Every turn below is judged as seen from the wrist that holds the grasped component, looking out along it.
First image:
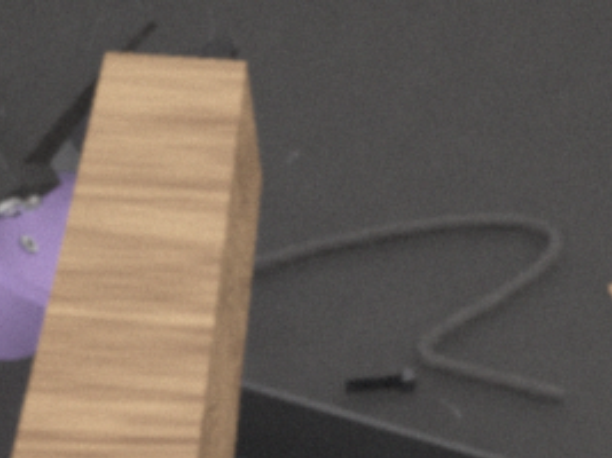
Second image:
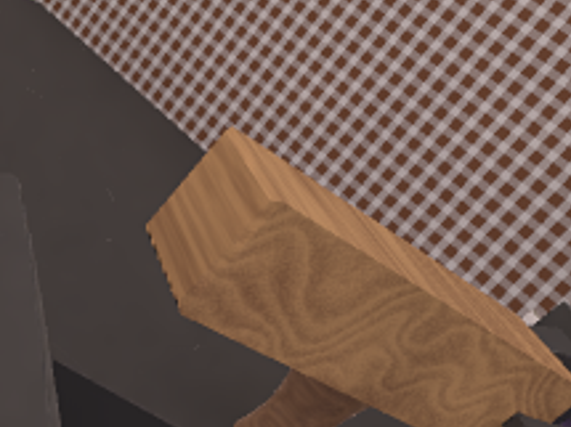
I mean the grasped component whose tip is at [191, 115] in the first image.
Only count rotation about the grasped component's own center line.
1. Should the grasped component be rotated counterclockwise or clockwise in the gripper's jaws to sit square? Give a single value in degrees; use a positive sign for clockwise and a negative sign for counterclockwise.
-4
